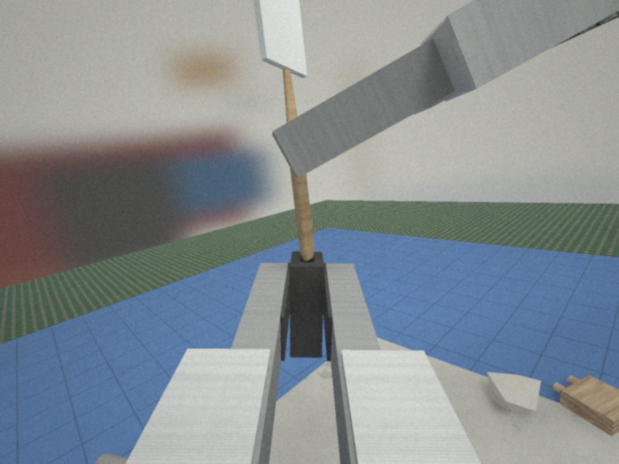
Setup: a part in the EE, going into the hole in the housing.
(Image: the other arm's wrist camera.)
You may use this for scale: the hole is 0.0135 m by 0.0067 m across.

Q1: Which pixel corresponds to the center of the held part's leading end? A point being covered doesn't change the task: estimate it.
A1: (308, 258)

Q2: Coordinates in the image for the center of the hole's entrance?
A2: (307, 257)

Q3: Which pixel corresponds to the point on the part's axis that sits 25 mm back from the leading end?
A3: (301, 202)

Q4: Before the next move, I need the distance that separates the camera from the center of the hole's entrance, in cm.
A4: 14.5 cm

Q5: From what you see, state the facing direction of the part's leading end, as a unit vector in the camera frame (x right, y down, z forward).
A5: [0.11, 0.98, 0.18]

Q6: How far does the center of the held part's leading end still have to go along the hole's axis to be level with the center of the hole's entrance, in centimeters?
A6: 0.1 cm

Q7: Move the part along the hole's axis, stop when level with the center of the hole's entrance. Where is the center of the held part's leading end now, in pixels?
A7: (308, 261)

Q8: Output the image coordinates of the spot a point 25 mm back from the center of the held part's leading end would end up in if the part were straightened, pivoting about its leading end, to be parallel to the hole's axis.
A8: (309, 201)

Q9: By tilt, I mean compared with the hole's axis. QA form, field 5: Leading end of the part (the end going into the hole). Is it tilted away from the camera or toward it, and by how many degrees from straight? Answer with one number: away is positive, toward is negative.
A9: -3°

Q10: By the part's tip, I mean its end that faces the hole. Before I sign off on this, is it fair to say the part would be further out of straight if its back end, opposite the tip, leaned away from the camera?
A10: Yes

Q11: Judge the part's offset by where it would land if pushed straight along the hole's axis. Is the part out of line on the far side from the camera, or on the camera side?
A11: On the camera side, 5 mm.

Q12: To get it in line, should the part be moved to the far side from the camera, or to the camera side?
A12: To the far side from the camera, 5 mm.

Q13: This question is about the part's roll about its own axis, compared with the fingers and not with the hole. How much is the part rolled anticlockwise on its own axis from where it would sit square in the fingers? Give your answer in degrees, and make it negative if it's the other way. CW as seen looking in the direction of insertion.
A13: -28

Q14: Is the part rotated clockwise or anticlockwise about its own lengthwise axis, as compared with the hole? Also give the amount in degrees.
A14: clockwise, 28 degrees
